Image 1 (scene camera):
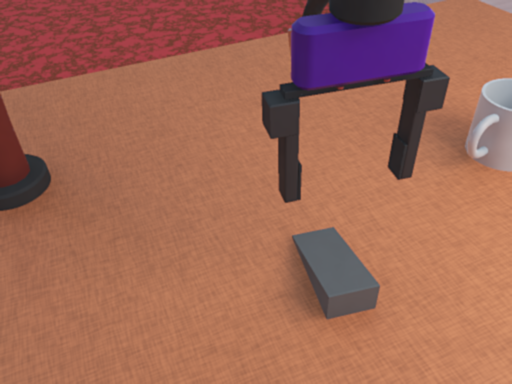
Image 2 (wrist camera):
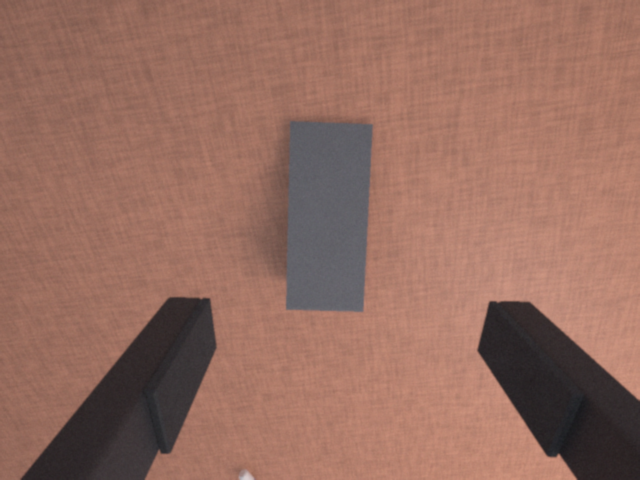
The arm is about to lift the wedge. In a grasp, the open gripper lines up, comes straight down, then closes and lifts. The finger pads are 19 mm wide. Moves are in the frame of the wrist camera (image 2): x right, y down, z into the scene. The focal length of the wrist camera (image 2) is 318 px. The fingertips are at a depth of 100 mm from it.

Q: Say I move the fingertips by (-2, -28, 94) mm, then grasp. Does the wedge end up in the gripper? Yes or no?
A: Yes

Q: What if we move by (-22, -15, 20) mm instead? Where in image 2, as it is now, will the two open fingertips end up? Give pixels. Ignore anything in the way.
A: (173, 268) and (397, 271)

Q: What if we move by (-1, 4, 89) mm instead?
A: (263, 291) and (404, 292)
